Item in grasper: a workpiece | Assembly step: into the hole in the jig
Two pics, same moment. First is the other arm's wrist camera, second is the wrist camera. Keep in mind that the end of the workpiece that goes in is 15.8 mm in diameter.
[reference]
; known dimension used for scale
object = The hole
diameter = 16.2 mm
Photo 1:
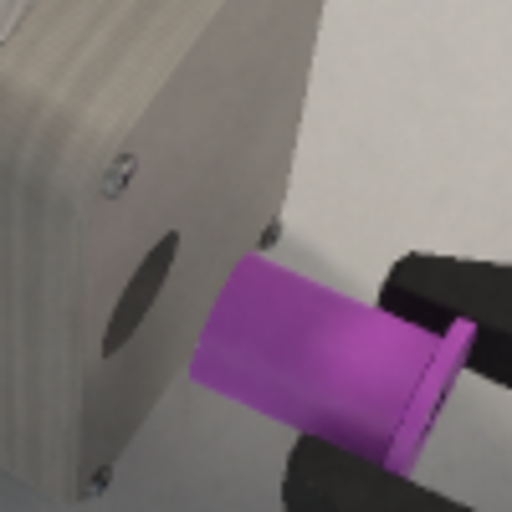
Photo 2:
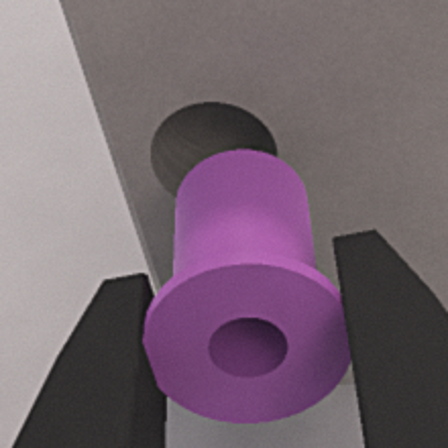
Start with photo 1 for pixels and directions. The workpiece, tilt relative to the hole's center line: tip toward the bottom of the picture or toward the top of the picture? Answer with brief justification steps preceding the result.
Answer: Tip at (221, 316)
20 mm back along its center line: (385, 391)
If it were straight, that would be at (378, 404)
The difference has a component of 14.4 px toward the top of the picture
At about 9.18 px/mm, that's 14.4 / 9.18 = 1.6 mm
Its tail end leans asin(1.6 / 20) = 5° that way, so its tip points toward the bottom of the picture
Answer: down
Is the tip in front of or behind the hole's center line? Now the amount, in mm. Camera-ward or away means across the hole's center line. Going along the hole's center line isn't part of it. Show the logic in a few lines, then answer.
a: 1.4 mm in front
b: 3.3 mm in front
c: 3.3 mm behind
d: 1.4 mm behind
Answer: Photo 1: tip at (221, 316), hole at (140, 294)
Photo 2: tip at (241, 206), hole at (213, 157)
Let g be the gap along the axis, d the offset away from photo 1's camera, and s the offset downward in photo 1
s ≈ -2.3 mm
In photo 1 it looks 9.1 mm out along the axis: 0.98 g + 0.21 d = 9.1
In photo 2 it looks 4.0 mm across the axis (right is positive): 0.7 d - 0.72 s = 4.0
Solving: g = 8.6 mm, d = 3.3 mm
Answer: c
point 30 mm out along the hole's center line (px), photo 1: (376, 427)
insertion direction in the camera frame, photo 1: [-0.83, -0.50, 0.25]
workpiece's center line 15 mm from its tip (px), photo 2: (245, 282)
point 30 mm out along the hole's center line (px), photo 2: (193, 314)
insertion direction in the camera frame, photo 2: [0.09, -0.61, 0.79]
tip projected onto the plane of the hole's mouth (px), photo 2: (244, 167)
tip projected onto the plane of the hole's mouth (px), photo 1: (156, 279)
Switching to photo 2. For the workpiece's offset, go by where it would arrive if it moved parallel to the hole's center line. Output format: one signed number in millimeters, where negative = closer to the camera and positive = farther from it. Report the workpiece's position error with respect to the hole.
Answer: 0.9
